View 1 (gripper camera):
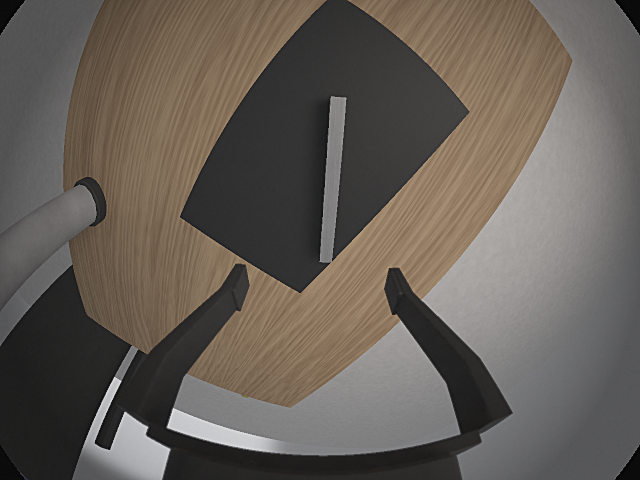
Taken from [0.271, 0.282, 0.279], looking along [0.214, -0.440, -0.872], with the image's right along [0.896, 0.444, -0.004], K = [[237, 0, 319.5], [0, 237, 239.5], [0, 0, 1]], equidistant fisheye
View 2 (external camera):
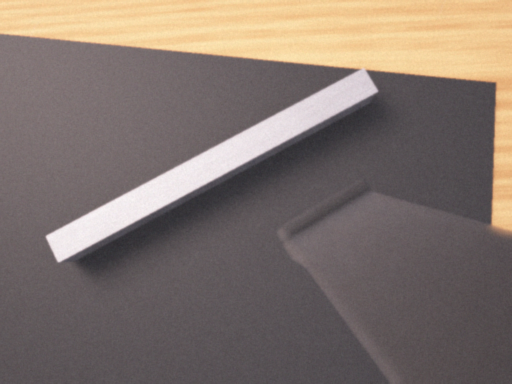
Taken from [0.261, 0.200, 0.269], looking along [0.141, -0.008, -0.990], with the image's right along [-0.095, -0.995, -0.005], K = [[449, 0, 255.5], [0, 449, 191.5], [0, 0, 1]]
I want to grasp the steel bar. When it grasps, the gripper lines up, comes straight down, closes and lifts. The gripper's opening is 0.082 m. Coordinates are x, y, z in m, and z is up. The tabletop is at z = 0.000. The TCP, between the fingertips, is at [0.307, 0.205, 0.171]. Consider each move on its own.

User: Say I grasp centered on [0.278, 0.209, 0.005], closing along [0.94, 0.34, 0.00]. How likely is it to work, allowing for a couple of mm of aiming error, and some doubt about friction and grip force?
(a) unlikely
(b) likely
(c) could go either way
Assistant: a

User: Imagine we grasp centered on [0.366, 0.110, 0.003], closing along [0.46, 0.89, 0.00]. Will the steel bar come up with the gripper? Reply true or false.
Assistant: false

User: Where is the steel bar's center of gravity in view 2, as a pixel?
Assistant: [217, 165]

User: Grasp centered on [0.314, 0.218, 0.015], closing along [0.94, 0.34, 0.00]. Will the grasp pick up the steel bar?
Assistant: Yes

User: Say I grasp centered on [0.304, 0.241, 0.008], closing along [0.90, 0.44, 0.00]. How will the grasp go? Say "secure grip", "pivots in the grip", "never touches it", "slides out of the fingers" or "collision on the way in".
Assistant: secure grip

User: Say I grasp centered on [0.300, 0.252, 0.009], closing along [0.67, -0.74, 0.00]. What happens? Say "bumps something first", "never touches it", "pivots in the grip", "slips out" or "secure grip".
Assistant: bumps something first

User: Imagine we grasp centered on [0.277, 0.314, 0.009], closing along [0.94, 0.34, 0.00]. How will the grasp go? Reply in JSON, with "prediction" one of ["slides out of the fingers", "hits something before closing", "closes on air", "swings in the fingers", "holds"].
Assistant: {"prediction": "swings in the fingers"}

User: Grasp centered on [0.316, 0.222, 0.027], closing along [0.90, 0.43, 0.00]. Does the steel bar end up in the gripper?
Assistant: No.

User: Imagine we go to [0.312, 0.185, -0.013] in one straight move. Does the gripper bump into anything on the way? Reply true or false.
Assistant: true
